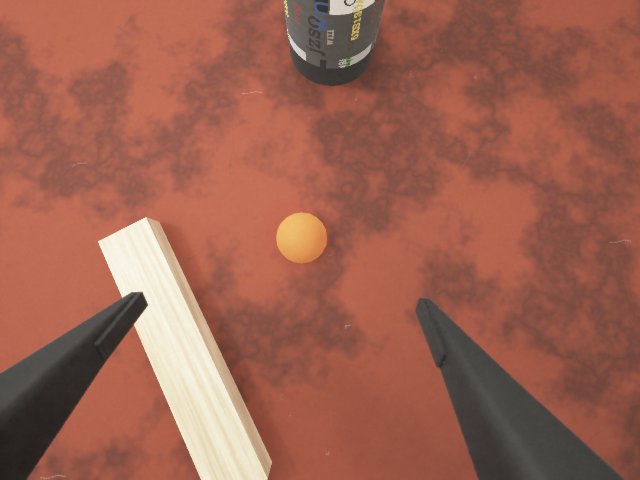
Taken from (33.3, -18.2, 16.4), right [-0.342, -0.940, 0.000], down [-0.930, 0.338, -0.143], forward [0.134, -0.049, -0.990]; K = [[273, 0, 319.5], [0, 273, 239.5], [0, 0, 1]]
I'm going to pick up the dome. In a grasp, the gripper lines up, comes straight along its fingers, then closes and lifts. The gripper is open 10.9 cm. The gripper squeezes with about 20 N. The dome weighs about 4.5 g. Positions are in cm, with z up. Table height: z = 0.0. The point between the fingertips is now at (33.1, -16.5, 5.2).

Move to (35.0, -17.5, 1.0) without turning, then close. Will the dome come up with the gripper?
No

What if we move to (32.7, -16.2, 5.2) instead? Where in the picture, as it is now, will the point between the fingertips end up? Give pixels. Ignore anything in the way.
(276, 311)

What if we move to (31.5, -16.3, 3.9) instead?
(293, 334)

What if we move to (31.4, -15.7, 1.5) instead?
(287, 329)

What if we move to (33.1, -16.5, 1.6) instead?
(290, 295)

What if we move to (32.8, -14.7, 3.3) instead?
(251, 315)

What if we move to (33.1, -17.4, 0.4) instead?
(307, 288)
